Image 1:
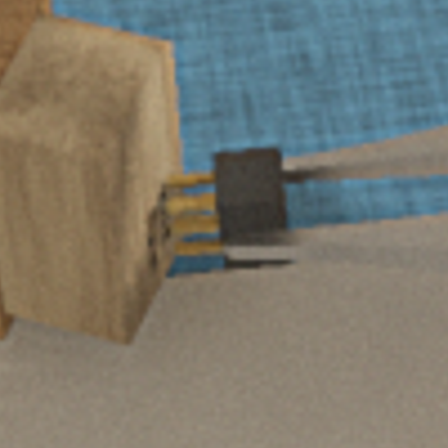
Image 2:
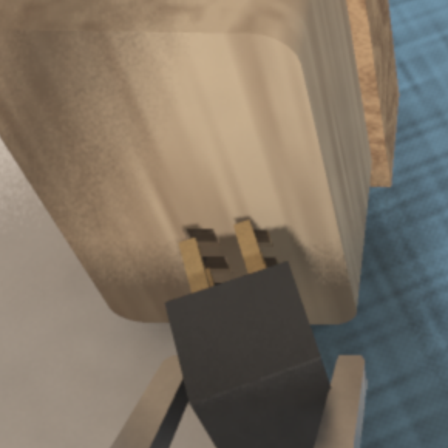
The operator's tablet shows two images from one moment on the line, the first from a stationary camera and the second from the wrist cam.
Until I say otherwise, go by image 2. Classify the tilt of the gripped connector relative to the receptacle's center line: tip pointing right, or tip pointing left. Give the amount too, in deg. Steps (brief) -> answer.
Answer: Tip at (229, 266)
20 mm back along its center line: (261, 375)
If it were straight, that would be at (205, 387)
The difference has a component of 52.5 px right
At about 7.32 px/mm, that's 52.5 / 7.32 = 7.2 mm
Its rear end leans asin(7.2 / 20) = 21° that way, so its tip points left
Answer: 21 degrees left
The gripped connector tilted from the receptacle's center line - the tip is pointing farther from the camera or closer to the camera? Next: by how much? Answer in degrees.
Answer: 10 degrees farther
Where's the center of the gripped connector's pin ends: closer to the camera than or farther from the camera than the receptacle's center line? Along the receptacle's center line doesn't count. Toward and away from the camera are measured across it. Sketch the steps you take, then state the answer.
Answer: Image 2: tip at (229, 266), receptacle at (238, 265)
Image 1: tip at (171, 216), receptacle at (158, 228)
Let g be the gap along the axis, d the offset away from image 2's camera, and s the offset to the right in image 2
s ≈ -1.4 mm
In image 2 it looks 0.4 mm out along the axis: 0.86 g + 0.5 d = 0.4
In image 1 it looks -3.6 mm across the axis (down is positive): 0.81 d - 0.58 s = -3.6
Solving: g = 3.6 mm, d = -5.4 mm
Answer: closer
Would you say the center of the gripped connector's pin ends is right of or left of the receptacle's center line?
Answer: left
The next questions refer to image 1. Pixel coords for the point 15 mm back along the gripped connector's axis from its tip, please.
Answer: (233, 210)
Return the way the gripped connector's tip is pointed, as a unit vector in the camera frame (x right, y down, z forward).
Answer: [-1.00, 0.09, 0.02]
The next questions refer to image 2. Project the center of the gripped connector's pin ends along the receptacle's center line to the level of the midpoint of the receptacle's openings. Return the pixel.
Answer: (232, 246)
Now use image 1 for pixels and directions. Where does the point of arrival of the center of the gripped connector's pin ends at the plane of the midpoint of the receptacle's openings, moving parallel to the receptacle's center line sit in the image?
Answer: (157, 212)
